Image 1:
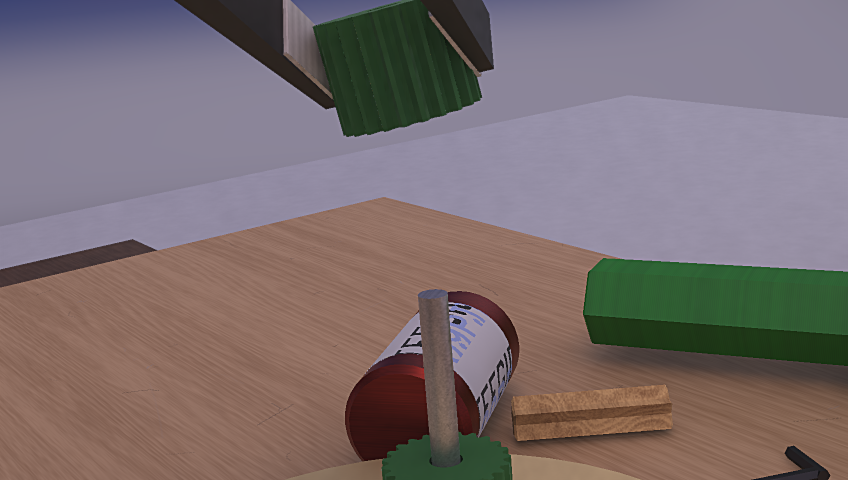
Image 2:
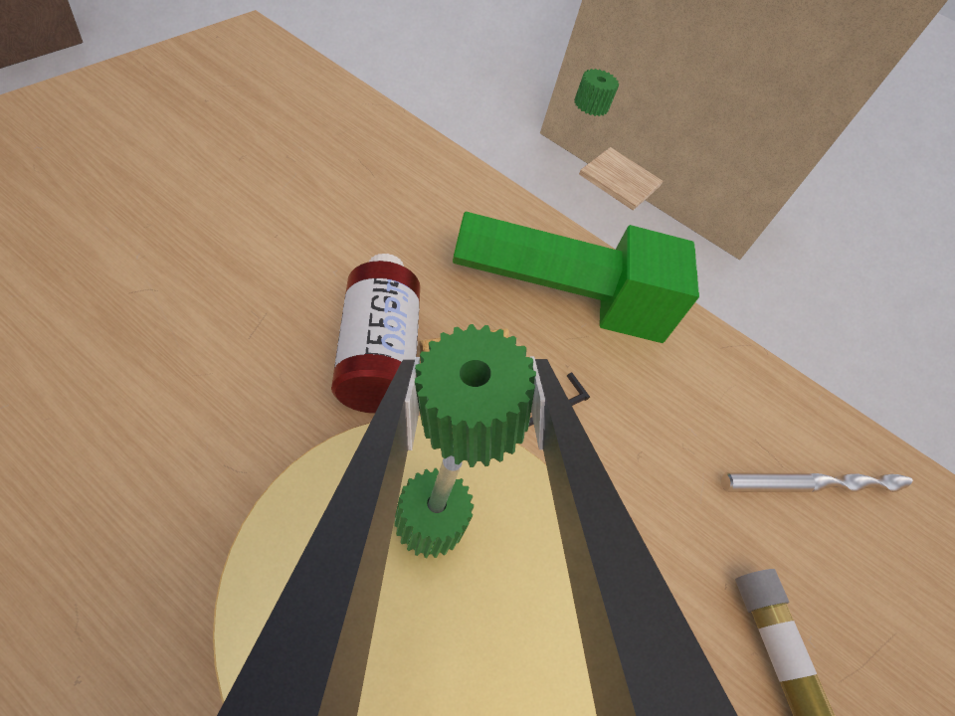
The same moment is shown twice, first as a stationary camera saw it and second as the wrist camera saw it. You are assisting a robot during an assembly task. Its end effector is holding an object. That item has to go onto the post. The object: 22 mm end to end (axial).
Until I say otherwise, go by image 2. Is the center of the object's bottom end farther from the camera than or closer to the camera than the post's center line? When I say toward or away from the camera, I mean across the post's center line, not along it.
Closer
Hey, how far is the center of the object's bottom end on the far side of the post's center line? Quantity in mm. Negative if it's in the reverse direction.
-4.1
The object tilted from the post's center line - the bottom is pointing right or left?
Right
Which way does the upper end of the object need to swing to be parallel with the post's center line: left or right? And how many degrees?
Right, 10.0 degrees
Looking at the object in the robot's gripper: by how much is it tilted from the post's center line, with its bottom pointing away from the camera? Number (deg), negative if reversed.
4.2
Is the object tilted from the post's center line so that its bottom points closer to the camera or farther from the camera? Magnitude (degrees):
Farther, 4.2 degrees
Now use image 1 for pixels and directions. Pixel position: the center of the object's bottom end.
(412, 115)
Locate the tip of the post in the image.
(432, 293)
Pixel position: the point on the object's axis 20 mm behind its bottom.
(386, 18)
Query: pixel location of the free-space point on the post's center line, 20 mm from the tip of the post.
(425, 202)
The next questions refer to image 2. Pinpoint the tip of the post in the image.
(452, 461)
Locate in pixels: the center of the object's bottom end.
(475, 417)
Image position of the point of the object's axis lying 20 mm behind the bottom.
(475, 378)
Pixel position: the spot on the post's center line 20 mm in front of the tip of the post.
(462, 434)
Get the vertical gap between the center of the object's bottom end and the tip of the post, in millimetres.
39.1 mm
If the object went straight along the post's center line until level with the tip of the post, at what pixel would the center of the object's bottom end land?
(452, 474)
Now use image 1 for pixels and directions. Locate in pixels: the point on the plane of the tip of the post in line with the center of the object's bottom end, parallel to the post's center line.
(427, 300)
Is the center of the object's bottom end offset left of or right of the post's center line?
Left
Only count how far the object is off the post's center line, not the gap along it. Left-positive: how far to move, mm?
-1.1 mm
